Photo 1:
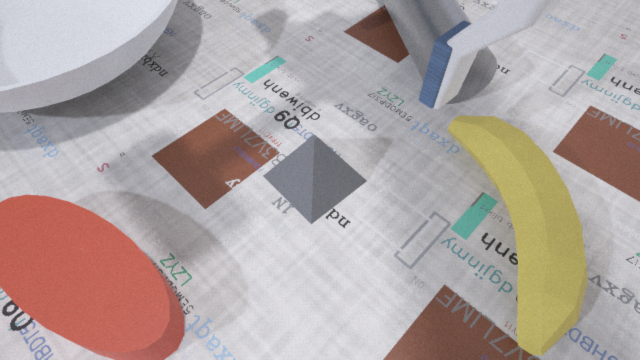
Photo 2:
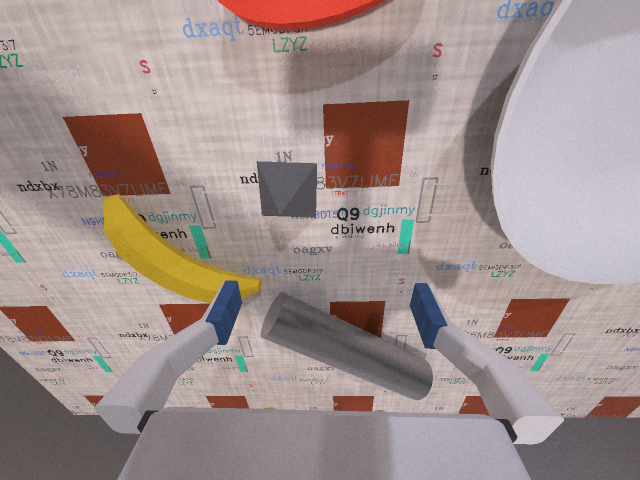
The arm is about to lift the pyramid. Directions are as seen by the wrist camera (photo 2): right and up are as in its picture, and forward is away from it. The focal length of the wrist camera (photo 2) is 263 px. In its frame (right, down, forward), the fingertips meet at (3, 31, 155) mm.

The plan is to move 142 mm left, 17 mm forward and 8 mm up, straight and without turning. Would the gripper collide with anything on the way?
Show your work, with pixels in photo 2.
Path of the gripper's tip: (325, 293) to (108, 275)
Height above the table: 48 mm to 33 mm
Nothing is in the way.
Answer: No.

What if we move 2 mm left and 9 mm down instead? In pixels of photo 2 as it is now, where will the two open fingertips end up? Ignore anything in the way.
(236, 308) and (407, 310)

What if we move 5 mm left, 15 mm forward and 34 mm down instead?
(239, 340) and (395, 343)

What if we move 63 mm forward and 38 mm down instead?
(263, 322) and (384, 324)
